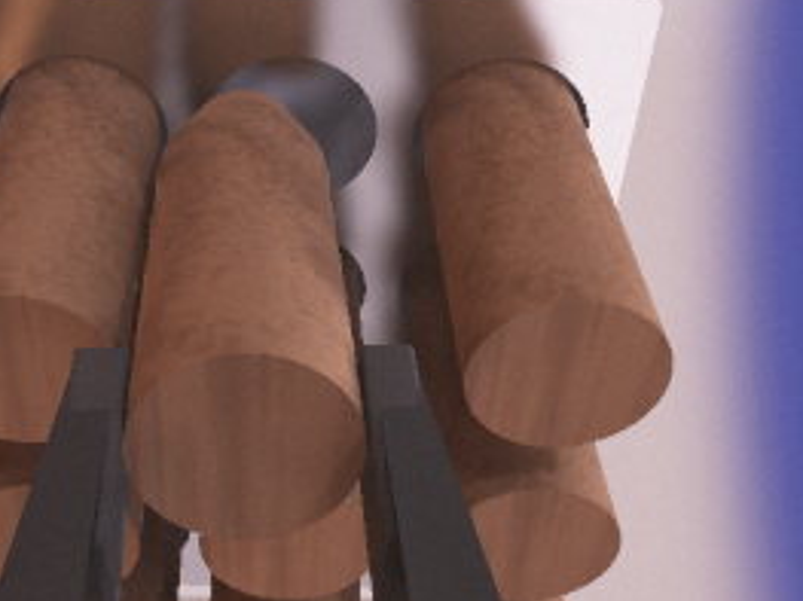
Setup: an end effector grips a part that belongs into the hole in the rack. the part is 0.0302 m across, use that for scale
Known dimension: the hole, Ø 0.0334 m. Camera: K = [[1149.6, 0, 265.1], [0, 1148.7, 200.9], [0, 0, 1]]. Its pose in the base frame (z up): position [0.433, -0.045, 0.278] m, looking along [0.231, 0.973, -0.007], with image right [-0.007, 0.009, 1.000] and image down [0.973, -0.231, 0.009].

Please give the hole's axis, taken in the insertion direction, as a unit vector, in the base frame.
[-0.40, 0.92, 0.00]
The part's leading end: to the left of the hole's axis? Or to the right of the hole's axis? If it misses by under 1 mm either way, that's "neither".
Left
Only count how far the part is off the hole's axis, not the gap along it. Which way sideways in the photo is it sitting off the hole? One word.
left
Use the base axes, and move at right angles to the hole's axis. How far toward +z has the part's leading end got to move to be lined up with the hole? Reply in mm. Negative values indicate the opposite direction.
9.1
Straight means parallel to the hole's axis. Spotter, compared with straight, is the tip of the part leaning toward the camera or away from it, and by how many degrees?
Away from the camera, 8°
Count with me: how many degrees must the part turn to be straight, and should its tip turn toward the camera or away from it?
8 degrees, toward the camera.
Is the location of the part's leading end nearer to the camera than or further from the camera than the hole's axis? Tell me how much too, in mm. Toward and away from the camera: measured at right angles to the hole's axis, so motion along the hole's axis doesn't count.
Further, 0.3 mm
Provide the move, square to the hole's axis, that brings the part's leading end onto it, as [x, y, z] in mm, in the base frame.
[-0.2, -0.1, 9.1]
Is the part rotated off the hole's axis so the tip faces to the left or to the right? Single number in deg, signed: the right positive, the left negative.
-2
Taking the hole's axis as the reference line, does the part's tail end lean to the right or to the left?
Right
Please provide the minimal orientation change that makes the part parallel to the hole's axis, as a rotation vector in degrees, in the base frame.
[2, 1, 7]
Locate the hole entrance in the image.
x=290, y=132
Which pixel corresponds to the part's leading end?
x=242, y=137
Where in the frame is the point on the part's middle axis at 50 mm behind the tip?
x=243, y=281
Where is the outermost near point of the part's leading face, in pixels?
x=242, y=89
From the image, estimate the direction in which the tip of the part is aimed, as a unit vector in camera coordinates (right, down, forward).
[-0.02, -0.49, 0.87]
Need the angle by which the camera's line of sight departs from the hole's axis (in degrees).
33°
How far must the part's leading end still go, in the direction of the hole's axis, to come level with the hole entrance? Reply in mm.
1.5 mm
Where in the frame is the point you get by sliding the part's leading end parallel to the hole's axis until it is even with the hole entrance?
x=242, y=133
